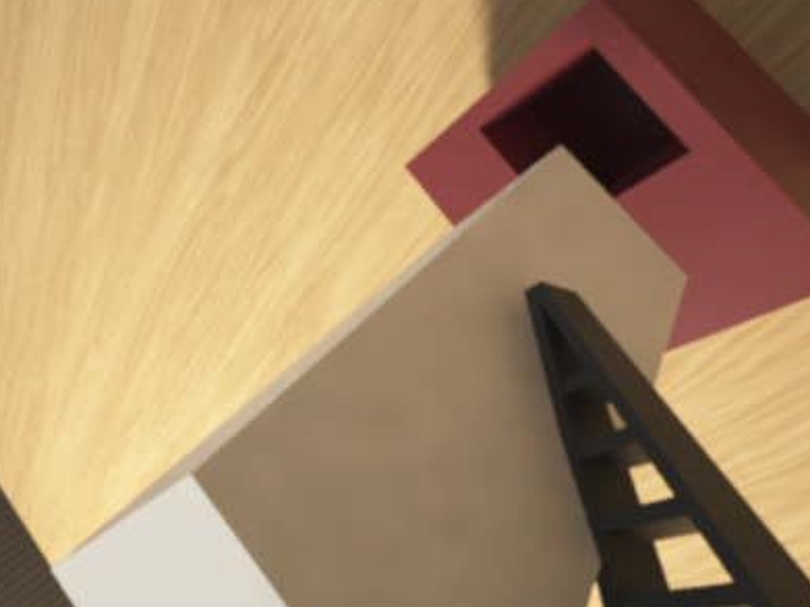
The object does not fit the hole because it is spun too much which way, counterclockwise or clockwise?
counterclockwise
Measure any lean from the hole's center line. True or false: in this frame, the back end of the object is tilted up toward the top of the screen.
True
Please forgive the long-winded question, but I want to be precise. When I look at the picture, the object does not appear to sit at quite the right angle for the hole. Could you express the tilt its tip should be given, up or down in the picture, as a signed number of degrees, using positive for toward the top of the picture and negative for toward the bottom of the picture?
+4°
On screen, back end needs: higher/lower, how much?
Lower, 4°
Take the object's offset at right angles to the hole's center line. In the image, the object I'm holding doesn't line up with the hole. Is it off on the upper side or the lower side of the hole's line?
lower
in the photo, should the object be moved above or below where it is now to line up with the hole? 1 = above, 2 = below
1
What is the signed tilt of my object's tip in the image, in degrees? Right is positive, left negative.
-6°
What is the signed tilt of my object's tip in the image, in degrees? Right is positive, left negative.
-6°
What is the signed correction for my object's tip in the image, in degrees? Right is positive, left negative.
6°
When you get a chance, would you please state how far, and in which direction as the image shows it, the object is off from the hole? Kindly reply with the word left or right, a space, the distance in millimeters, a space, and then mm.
right 12.0 mm
